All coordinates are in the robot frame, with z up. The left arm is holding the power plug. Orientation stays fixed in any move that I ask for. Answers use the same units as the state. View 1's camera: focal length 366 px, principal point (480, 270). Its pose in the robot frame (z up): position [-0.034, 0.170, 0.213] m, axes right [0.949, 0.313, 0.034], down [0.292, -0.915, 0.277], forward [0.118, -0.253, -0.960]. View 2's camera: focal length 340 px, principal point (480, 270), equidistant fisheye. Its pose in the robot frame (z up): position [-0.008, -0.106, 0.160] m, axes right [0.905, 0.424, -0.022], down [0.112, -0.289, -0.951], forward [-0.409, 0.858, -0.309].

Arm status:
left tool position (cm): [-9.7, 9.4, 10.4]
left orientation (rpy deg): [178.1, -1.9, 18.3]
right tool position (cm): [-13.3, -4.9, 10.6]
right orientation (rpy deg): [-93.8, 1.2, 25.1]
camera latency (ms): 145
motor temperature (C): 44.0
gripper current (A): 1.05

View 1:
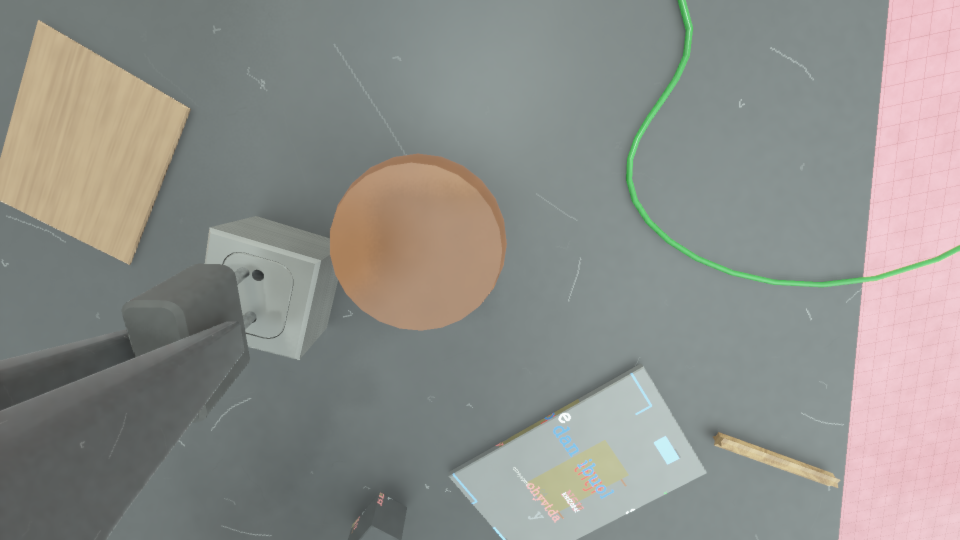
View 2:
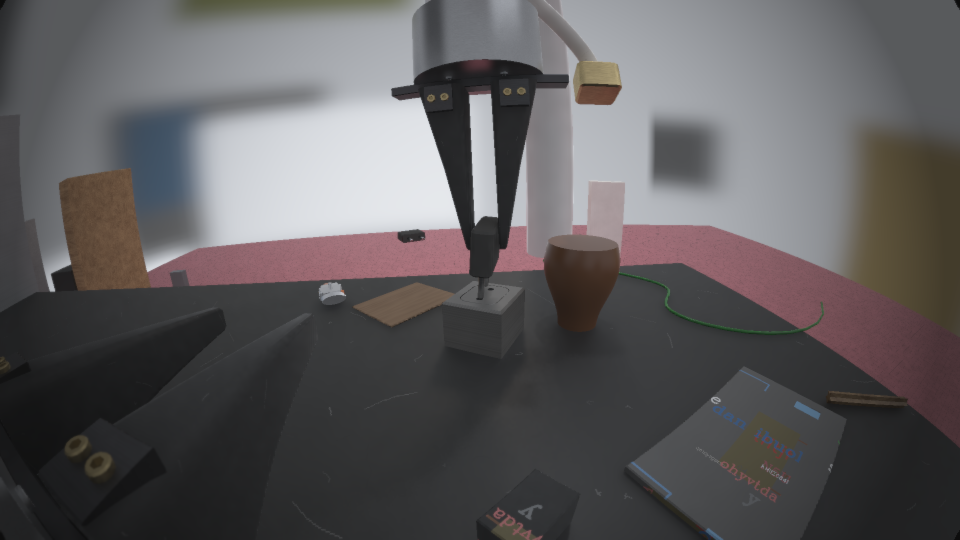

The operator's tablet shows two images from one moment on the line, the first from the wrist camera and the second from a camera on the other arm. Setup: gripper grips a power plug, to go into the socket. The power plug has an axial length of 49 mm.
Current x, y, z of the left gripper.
[-9.7, 9.4, 10.4]
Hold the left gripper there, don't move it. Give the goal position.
[-9.7, 9.4, 10.4]
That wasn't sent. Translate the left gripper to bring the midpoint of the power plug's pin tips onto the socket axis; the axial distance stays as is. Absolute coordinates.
[-9.5, 9.3, 10.4]
